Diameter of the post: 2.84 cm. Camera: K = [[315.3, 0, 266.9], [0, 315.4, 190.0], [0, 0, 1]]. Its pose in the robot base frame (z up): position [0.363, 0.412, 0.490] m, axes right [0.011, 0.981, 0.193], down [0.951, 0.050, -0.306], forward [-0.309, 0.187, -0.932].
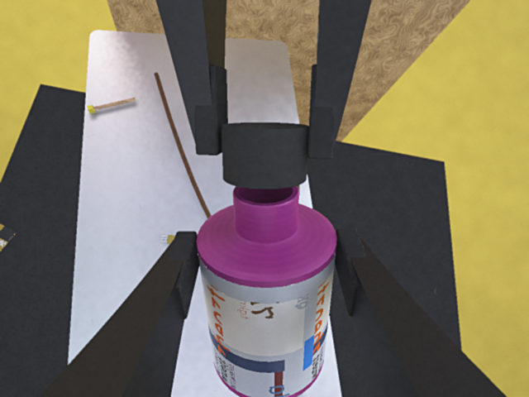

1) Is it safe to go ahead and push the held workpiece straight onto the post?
No. Tilt the held workpiece's rear end 11 degrees nearer to the camera, pivoting on its leading end. Then slide it straight on.

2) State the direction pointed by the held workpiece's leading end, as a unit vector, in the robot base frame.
[0.83, 0.09, -0.55]

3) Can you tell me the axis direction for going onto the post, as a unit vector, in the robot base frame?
[0.70, 0.14, -0.70]

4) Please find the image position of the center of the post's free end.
(265, 189)

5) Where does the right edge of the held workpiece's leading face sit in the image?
(306, 178)

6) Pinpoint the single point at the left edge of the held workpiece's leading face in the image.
(223, 177)

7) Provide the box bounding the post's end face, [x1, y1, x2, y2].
[233, 176, 297, 205]

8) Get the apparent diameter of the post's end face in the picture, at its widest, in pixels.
64

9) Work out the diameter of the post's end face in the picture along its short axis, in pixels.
29

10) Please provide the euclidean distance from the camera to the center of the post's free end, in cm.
13.4 cm

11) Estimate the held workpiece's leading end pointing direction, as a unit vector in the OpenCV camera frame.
[-0.01, 0.96, 0.28]

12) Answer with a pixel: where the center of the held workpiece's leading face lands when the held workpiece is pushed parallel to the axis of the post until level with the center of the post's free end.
(265, 189)

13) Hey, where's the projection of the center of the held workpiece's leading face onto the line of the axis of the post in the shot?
(265, 178)
